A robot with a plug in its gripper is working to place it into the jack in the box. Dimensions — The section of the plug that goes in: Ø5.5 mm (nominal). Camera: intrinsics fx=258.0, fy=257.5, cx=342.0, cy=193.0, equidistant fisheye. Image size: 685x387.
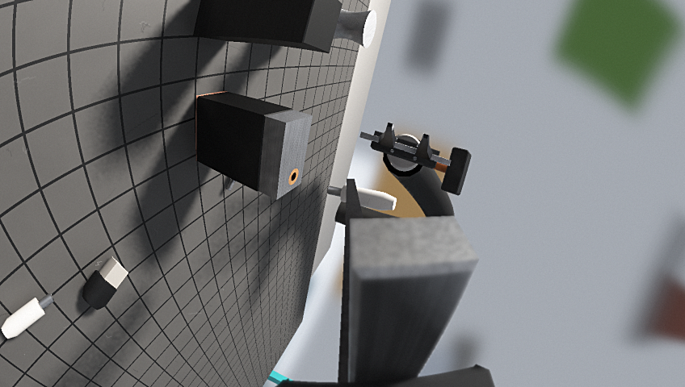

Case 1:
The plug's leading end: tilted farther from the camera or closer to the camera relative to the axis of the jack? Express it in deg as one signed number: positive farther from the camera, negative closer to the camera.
8
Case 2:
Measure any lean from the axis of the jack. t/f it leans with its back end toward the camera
true
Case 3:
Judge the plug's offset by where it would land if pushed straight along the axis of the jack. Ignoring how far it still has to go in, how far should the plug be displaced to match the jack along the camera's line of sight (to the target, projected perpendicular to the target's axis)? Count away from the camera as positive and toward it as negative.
-4.9 mm
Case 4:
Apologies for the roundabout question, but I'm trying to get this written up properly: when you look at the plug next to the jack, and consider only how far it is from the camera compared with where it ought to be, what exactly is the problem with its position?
It's too far from the camera
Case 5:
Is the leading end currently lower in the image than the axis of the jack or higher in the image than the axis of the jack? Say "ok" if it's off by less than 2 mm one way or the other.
ok
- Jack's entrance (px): (293, 176)
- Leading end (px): (328, 189)
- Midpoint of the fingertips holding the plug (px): (350, 192)
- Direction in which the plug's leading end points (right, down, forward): [-0.91, -0.20, 0.38]
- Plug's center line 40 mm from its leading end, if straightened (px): (386, 214)
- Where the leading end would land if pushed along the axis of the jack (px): (297, 176)
